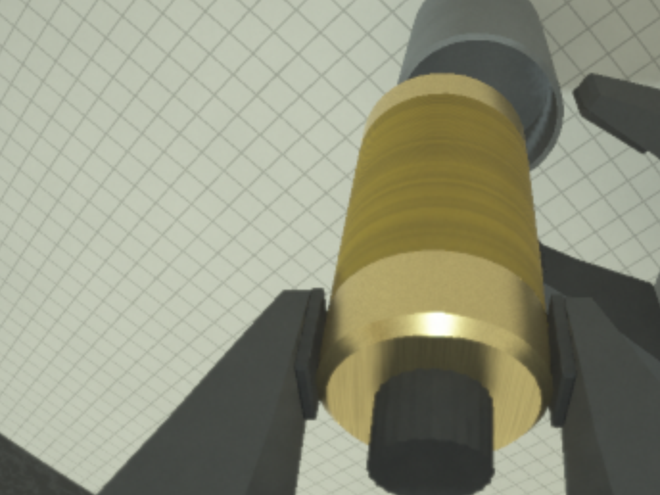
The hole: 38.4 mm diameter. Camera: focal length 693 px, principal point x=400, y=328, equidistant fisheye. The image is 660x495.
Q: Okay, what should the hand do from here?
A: Tilt the held part's tail end 6° toward the camera, pivoting on its leading end. Shift the held part 7.8 mm right and 2.3 mm toward the camera. Then slide it straight in.
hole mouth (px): x=478, y=114
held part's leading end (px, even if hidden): x=444, y=140
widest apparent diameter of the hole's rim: 157 px
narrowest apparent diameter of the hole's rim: 141 px
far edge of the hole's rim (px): x=474, y=181
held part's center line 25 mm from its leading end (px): x=441, y=206
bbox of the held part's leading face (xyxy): [373, 77, 515, 196]
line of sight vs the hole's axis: 24°
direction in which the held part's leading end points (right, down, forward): [0.07, -0.74, 0.67]
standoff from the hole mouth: 10.9 mm
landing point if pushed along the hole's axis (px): x=445, y=120
